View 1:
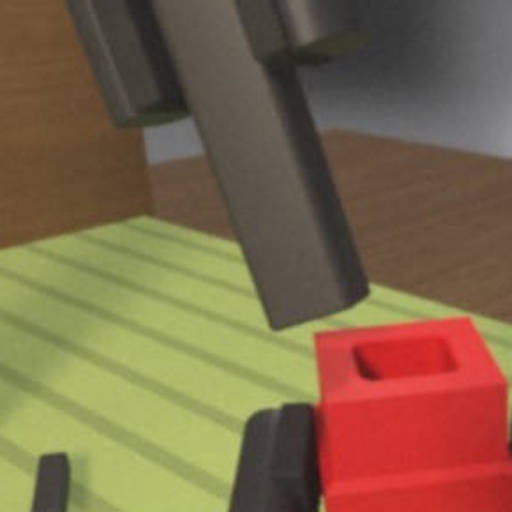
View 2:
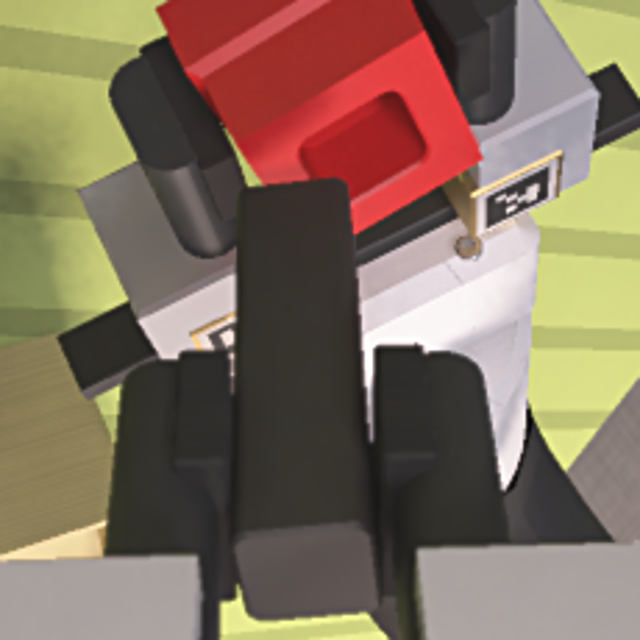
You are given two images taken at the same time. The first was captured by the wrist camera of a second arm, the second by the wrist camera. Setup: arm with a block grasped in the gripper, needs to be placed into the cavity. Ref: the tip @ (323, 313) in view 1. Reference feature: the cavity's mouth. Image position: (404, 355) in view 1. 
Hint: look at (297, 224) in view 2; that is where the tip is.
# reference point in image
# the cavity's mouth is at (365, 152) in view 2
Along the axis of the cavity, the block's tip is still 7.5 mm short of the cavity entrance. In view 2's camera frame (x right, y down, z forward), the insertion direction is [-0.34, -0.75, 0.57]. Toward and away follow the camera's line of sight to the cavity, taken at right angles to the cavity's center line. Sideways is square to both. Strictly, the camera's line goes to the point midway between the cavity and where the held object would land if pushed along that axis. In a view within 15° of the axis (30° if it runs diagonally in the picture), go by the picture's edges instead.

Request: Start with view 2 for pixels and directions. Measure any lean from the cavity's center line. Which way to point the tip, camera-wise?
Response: Toward the camera.

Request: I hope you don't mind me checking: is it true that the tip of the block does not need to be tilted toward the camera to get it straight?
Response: No

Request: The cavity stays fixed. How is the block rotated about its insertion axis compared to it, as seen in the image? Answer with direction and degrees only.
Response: clockwise 18 degrees

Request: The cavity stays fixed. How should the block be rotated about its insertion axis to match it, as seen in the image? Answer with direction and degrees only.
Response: counterclockwise 18 degrees

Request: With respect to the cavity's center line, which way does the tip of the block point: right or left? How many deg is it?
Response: 14° right

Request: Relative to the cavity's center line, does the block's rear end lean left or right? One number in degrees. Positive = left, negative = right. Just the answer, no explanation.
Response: 14

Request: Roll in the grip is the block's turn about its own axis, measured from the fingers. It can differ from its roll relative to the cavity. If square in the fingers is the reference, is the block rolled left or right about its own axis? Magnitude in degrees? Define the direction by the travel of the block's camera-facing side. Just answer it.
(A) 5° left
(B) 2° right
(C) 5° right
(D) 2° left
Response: A

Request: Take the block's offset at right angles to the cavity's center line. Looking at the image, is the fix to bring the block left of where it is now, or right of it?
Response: The fix is to bring it right.

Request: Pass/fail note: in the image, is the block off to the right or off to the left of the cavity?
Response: Off to the left
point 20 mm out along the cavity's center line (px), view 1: (397, 234)
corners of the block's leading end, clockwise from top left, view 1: (271, 333), (298, 316), (371, 294), (350, 309)
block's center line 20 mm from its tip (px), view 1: (279, 189)
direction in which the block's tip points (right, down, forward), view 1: [0.31, 0.92, 0.24]
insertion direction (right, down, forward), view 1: [0.04, 0.88, 0.48]
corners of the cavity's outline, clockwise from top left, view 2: (294, 148), (397, 86), (433, 156), (335, 213)
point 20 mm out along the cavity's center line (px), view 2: (424, 256)
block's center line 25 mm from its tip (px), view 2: (301, 353)
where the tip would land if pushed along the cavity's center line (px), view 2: (278, 186)
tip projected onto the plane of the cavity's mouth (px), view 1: (327, 356)
